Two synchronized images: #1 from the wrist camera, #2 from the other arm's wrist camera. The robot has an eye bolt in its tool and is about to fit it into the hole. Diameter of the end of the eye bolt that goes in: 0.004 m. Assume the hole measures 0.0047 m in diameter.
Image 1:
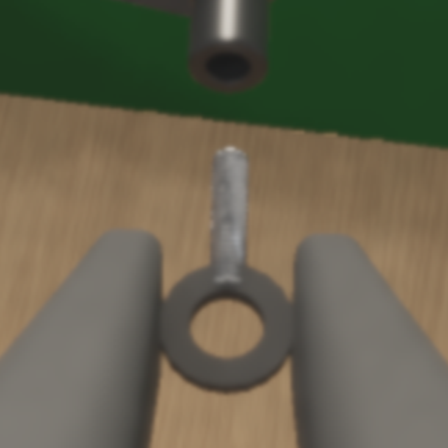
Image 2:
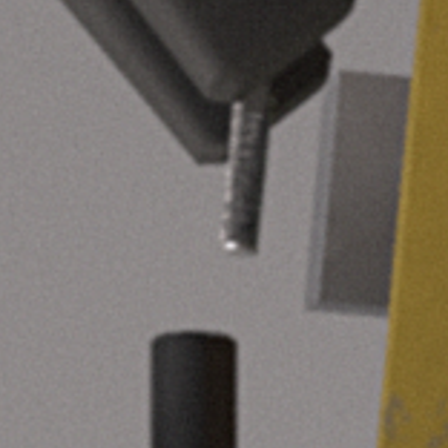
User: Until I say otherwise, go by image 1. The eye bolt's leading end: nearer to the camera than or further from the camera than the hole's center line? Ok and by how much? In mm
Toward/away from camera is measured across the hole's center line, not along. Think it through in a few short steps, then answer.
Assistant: Image 1: leading end at (230, 158), hole at (227, 68)
Image 2: leading end at (238, 252), hole at (193, 338)
Let g be the gap along the axis, d the offset away from image 1's camera, and s the offset to the right in image 1
s ≈ 0.7 mm
In image 1 it looks 9.4 mm out along the axis: 0.74 g + 0.67 d = 9.4
In image 2 it looks 4.4 mm across the axis (right is positive): 1.0 d - 0.03 s = 4.4
Solving: g = 8.7 mm, d = 4.4 mm
So: further, 4.4 mm
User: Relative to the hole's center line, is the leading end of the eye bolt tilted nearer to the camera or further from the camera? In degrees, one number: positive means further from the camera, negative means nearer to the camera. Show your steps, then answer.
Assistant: Leading end at (230, 158)
20 mm back along its center line: (226, 328)
If it were straight, that would be at (224, 317)
The difference has a component of 11.7 px further from the camera
At about 5.43 px/mm, that's 11.7 / 5.43 = 2.2 mm
Its tail end leans asin(2.2 / 20) = 6° that way, so its leading end points nearer to the camera
So: -6
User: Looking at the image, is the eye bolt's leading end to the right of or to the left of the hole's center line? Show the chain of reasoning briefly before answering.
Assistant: Leading end at (230, 158), hole at (227, 68)
Gap along the axis ≈ 8.6 mm
Pushed straight in, it lands at (233, 96)
Its miss has a component of 6.3 px to the right
Scale that way ≈ 9.26 px/mm
Offset = 6.3 / 9.26 = 0.7 mm
So: right
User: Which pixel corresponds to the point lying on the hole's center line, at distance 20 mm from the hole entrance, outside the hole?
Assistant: (221, 220)
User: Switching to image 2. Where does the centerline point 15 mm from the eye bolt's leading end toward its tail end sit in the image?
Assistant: (254, 101)
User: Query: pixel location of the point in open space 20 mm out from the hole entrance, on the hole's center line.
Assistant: (193, 133)
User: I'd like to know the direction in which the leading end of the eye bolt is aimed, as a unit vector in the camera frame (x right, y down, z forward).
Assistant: [-0.11, 0.99, -0.02]
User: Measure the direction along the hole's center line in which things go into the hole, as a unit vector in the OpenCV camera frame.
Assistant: [0.00, 1.00, -0.01]
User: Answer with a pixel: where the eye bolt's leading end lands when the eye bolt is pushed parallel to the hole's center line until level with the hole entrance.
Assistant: (238, 339)
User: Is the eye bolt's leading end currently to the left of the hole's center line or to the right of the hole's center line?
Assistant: right
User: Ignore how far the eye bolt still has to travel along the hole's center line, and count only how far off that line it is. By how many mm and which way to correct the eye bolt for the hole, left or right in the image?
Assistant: 4.4 mm left
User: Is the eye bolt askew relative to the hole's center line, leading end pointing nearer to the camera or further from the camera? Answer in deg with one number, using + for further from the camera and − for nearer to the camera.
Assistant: -1
